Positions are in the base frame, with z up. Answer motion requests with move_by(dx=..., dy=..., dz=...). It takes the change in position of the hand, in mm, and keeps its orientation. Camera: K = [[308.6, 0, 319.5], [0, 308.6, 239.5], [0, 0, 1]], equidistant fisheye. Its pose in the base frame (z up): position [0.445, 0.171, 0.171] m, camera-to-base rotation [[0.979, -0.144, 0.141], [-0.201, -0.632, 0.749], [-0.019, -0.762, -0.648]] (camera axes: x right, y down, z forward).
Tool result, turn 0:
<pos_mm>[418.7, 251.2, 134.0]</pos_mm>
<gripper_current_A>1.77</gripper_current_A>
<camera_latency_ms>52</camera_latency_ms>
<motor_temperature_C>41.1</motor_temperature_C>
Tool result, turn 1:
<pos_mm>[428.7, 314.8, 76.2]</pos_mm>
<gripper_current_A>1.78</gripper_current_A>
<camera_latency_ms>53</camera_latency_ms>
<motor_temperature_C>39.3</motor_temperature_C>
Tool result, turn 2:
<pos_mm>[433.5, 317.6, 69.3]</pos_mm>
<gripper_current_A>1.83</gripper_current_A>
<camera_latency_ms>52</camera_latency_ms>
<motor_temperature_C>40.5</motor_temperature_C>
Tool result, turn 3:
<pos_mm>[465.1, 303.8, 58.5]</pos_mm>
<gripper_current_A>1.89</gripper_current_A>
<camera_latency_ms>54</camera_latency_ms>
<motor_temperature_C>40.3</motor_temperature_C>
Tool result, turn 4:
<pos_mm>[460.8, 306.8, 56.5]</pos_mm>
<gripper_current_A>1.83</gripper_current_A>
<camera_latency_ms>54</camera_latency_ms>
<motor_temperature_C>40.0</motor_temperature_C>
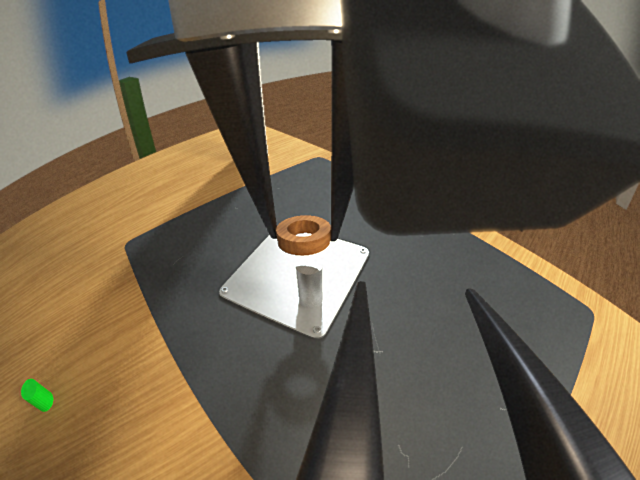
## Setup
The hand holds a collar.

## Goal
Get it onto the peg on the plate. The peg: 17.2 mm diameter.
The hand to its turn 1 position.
move_by(dx=-32.1, dy=8.0, dz=19.7)
